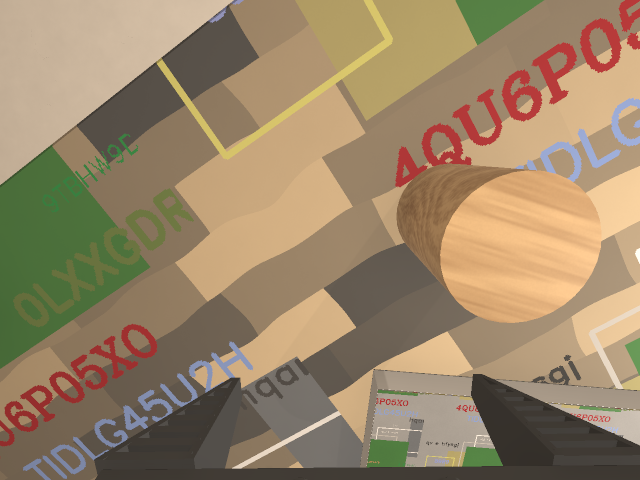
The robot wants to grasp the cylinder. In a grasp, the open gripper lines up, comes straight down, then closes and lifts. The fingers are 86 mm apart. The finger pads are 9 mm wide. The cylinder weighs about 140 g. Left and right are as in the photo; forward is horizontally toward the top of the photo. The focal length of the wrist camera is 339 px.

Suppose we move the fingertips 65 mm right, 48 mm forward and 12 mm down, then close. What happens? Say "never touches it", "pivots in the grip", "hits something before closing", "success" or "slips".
never touches it

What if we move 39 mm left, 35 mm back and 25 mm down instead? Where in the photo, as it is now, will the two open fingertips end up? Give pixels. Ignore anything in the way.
(176, 415) and (358, 413)

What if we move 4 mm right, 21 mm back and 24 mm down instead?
(264, 391) and (452, 389)

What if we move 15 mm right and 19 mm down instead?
(285, 358) and (487, 355)

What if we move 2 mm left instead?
(236, 387) and (466, 384)
